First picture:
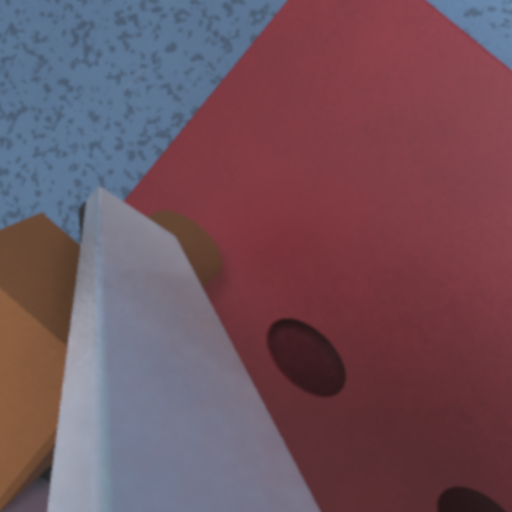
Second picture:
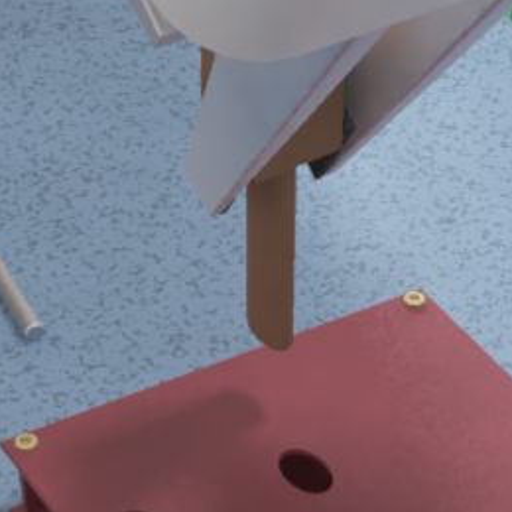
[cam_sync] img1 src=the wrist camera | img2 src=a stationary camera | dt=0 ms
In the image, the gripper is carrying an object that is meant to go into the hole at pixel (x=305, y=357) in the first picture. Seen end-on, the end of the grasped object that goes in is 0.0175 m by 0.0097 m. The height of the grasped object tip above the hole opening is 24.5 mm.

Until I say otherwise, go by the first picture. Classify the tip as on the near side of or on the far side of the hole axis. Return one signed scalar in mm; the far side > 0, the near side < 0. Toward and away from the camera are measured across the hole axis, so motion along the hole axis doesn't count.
11.7
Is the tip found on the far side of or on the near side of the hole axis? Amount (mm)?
Far side, 11.7 mm
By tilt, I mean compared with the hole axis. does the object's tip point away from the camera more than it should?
yes
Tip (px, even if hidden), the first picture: (186, 243)
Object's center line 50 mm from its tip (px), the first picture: (100, 301)
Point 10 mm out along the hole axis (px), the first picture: (291, 362)
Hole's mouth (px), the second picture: (305, 471)
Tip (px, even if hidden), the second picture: (269, 330)
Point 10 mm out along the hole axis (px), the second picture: (304, 441)
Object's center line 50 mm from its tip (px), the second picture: (271, 191)
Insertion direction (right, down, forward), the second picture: [0.01, 0.69, 0.72]
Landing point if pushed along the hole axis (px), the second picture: (273, 404)
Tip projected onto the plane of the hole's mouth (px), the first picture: (228, 241)
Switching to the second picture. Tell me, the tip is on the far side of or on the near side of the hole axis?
Far side
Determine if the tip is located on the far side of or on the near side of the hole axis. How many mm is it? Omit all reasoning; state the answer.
Far side, 28.3 mm
